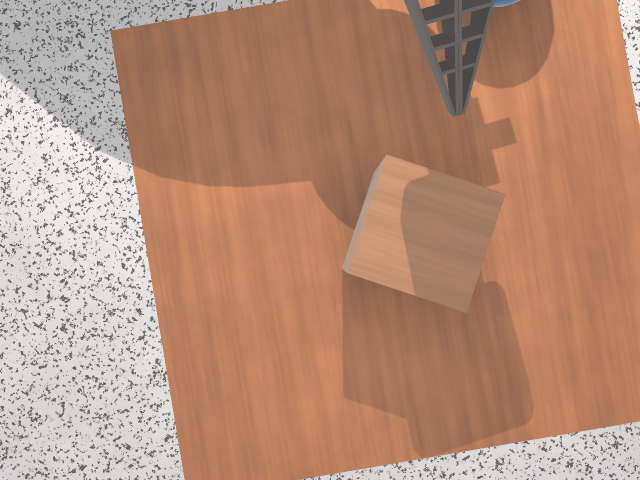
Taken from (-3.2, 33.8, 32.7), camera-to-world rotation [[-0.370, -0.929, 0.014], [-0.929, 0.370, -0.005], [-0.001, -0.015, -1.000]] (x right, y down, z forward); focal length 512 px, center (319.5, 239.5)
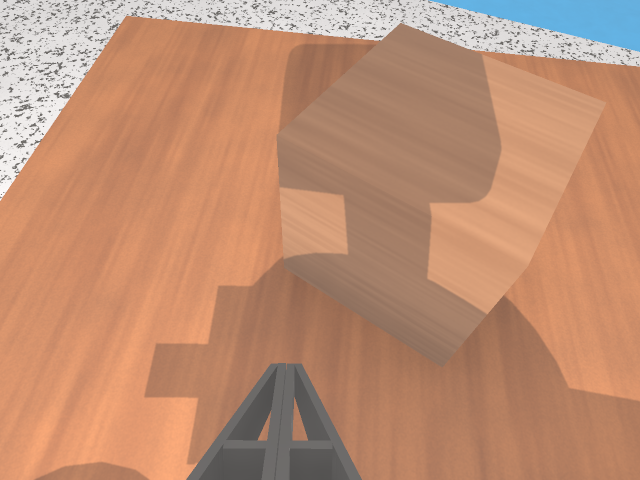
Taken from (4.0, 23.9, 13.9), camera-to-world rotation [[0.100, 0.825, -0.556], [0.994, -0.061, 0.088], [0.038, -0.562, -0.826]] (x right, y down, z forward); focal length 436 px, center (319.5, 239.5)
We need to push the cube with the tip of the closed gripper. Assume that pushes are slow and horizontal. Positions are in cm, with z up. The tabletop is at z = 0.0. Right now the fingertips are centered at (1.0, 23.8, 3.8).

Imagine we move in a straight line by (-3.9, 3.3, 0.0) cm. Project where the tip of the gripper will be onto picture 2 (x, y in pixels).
(395, 231)

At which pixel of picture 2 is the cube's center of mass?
(421, 197)

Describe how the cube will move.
It slides along with almost no turn.

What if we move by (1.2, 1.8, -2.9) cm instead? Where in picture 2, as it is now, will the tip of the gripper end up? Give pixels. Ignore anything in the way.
(357, 450)

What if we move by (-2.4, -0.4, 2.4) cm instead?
(258, 232)
